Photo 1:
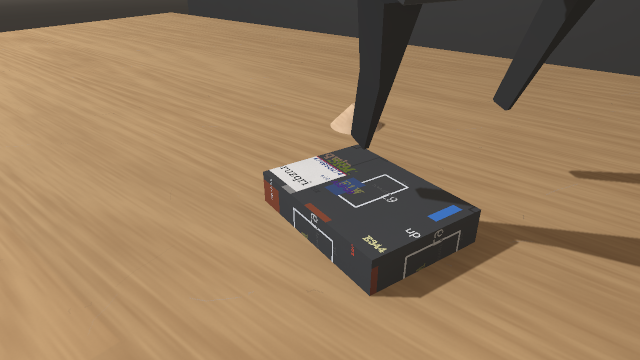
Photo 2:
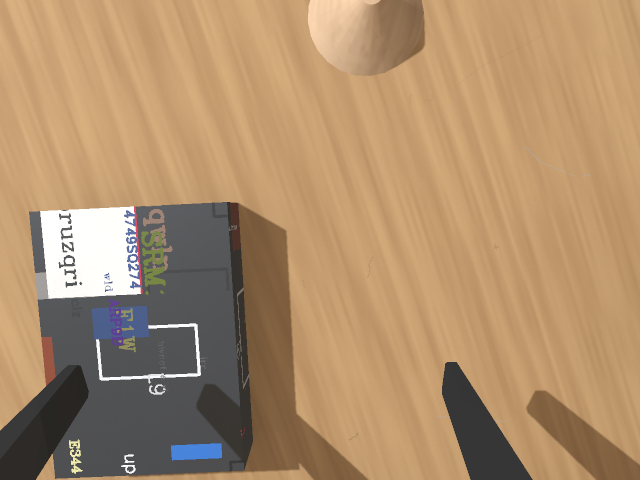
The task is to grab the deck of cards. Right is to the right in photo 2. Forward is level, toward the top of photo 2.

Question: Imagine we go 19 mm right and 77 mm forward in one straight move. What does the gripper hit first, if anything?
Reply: Nothing
